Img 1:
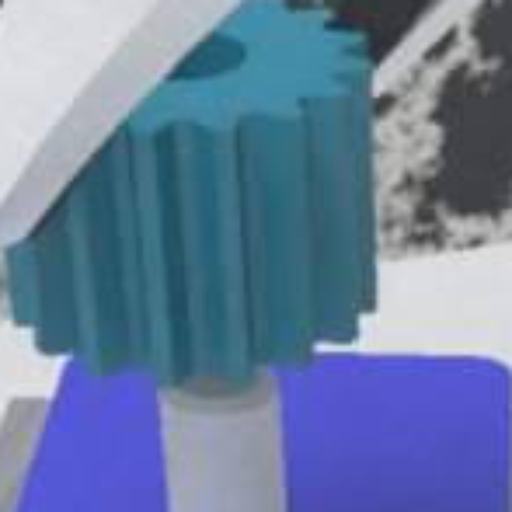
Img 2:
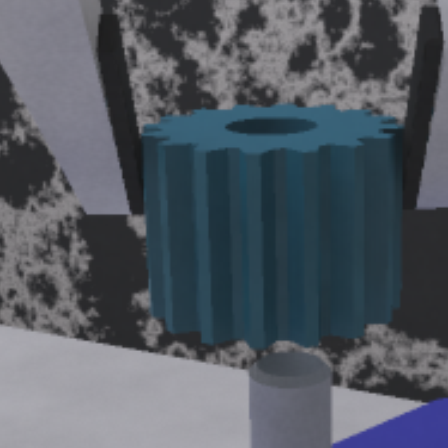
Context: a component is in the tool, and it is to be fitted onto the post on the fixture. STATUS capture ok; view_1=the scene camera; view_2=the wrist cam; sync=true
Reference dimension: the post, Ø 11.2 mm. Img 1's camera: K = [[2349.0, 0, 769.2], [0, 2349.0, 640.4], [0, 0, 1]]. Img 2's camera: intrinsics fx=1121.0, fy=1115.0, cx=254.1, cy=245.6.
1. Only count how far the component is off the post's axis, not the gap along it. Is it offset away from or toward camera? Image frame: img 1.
Toward
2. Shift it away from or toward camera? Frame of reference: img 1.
Away
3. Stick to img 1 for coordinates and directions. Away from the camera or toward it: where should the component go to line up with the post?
Away from it
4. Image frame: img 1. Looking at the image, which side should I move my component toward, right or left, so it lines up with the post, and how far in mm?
Right, 1.4 mm
